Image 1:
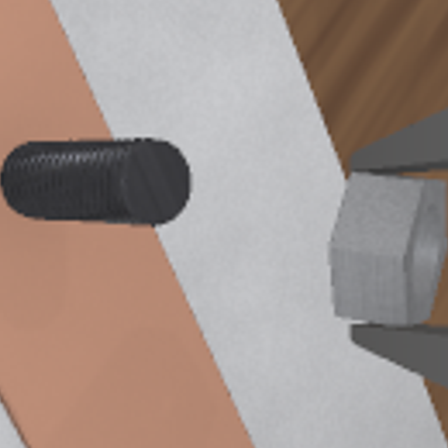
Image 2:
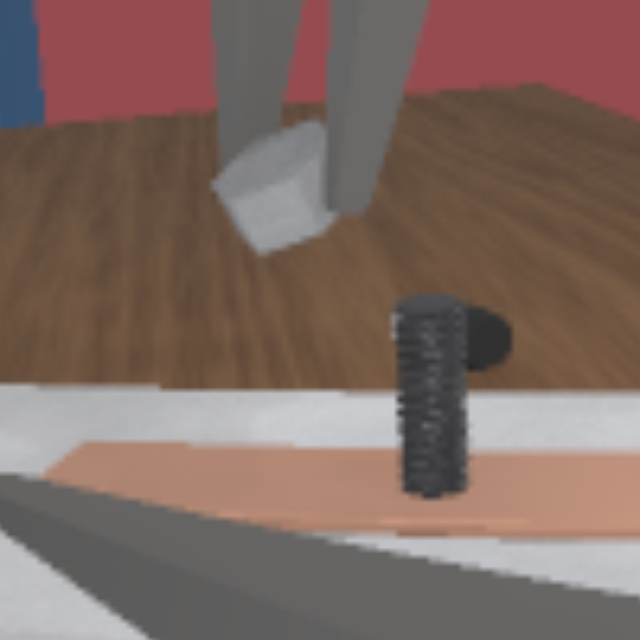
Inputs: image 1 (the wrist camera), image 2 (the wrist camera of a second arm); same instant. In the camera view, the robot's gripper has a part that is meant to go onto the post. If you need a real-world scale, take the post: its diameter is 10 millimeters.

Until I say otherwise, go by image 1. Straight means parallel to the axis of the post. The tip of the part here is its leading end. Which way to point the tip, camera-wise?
Away from the camera.

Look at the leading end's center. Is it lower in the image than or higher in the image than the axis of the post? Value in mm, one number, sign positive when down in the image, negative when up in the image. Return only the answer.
5.8

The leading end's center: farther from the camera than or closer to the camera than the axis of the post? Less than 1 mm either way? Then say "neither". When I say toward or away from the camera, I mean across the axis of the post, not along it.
Farther

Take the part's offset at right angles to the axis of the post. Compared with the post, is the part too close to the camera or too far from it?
Too far

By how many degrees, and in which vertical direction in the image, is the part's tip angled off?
5° up

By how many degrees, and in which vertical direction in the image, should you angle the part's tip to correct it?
5° down
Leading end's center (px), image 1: (354, 242)
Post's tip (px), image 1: (158, 182)
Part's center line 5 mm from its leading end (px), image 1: (396, 248)
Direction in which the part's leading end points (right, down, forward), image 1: [-0.95, -0.14, 0.29]
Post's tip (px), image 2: (428, 302)
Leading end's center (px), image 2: (302, 213)
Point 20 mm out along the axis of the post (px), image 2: (420, 154)
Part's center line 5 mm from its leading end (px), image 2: (284, 181)
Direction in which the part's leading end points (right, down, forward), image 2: [0.52, 0.81, 0.27]
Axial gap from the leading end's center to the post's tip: 14.5 mm
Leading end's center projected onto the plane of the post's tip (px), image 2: (309, 322)
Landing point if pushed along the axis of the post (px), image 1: (270, 237)
